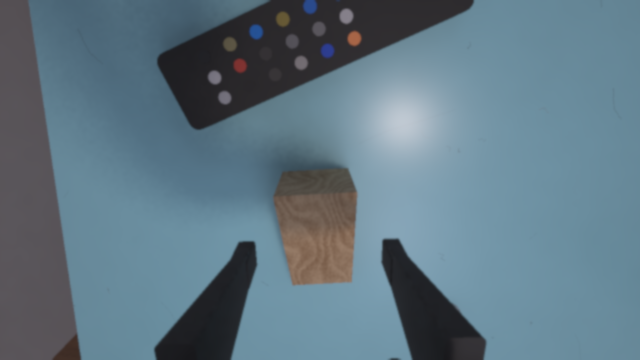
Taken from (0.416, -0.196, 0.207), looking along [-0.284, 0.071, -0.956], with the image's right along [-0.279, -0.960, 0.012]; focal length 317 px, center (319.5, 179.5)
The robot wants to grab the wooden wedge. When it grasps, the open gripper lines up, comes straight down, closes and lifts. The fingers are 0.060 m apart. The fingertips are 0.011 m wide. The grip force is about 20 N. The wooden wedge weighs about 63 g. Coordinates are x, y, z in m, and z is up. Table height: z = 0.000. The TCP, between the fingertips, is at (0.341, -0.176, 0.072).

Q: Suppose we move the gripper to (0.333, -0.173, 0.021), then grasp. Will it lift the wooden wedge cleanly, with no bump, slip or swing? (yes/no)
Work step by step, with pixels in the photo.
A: Open fingertips: (271, 225) and (364, 223)
Their height above the table: 0.021 m
Way in: clear.
The fingers overlap it by 0.017 m from their tips.
Width at the pads: 0.044 m
Once gripped, the pads press on it head-on.
Weight: about 63 g
Center of mass: (318, 222), 0.000 m horizontally from the middle of where it's gripped
The pads can hold that.
Answer: yes

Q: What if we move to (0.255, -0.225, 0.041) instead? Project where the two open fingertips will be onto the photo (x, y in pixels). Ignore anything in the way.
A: (382, 324) and (476, 322)

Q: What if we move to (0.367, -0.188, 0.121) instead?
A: (236, 256) and (433, 252)

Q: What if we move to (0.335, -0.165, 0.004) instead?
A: (262, 214) and (348, 212)

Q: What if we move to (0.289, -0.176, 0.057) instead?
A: (292, 318) and (397, 316)

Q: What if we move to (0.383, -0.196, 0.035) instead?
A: (277, 145) and (386, 143)

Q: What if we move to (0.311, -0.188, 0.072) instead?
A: (298, 298) and (417, 296)

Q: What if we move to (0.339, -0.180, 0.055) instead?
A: (270, 239) and (383, 237)

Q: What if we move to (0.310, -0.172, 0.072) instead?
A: (269, 307) and (387, 304)
